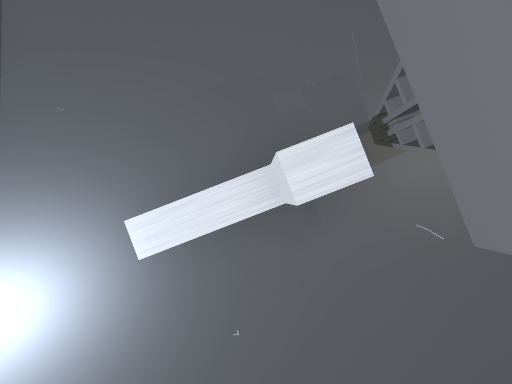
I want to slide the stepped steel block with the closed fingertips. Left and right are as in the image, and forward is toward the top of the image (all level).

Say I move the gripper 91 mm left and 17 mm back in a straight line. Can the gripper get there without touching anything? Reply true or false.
false
